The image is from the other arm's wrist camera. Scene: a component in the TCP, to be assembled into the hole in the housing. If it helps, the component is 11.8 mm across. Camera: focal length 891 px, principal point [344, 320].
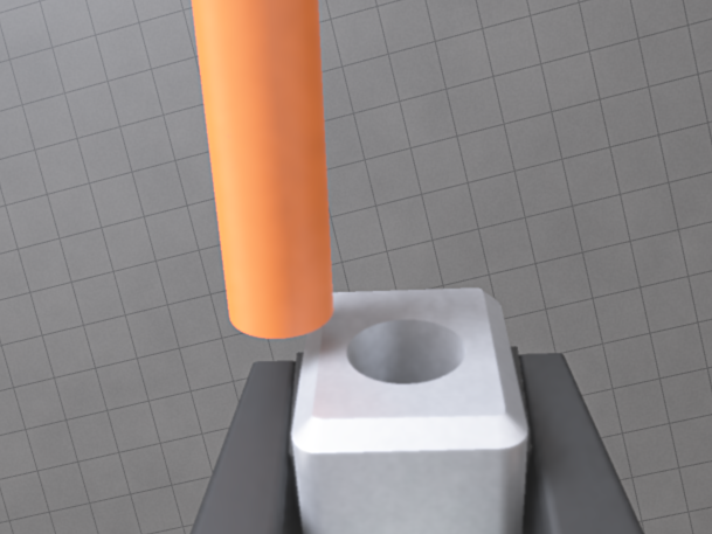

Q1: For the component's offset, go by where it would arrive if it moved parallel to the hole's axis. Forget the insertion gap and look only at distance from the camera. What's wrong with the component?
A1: Too far from the camera.
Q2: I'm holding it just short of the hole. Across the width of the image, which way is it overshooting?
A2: To the left.
